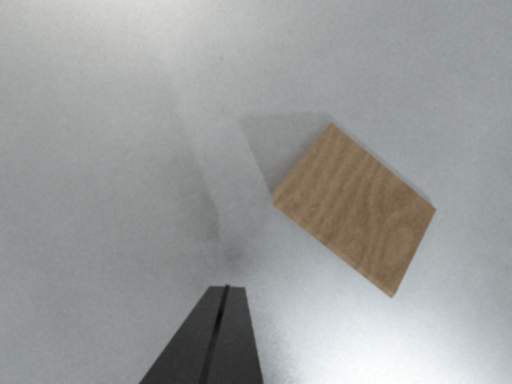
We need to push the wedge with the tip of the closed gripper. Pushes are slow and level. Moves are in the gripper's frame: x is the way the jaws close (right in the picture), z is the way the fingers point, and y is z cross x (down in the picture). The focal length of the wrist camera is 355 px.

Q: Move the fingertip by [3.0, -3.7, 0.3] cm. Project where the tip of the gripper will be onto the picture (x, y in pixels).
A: [314, 200]

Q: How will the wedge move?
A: It slides, and turns clockwise by about 30° (seen from above).
